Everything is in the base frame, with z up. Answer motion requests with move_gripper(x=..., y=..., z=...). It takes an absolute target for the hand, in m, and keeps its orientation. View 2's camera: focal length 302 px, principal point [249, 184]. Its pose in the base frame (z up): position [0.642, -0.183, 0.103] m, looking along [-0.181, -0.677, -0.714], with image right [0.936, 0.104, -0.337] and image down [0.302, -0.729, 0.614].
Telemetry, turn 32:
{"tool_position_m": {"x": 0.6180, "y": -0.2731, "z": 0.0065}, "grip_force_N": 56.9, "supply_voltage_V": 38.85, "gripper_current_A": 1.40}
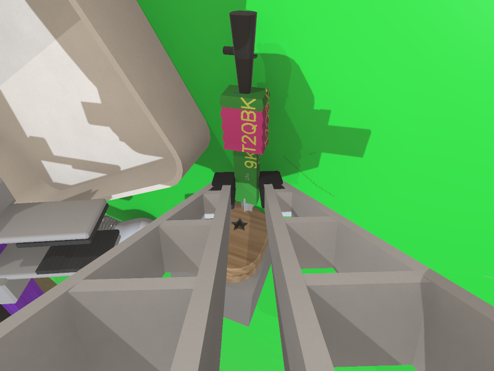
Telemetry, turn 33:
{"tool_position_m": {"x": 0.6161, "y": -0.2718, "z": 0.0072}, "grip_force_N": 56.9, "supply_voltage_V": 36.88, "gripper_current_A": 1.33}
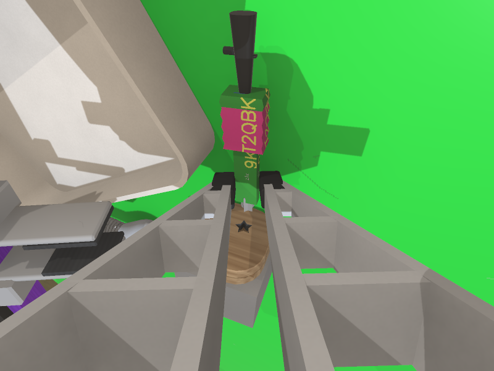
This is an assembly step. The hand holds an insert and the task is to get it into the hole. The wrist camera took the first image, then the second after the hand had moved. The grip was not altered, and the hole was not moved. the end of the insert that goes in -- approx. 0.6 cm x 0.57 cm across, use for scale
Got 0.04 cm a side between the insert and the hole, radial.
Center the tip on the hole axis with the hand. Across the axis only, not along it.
move_gripper(x=0.6160, y=-0.2718, z=0.0115)
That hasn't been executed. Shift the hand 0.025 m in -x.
move_gripper(x=0.5911, y=-0.2718, z=0.0072)
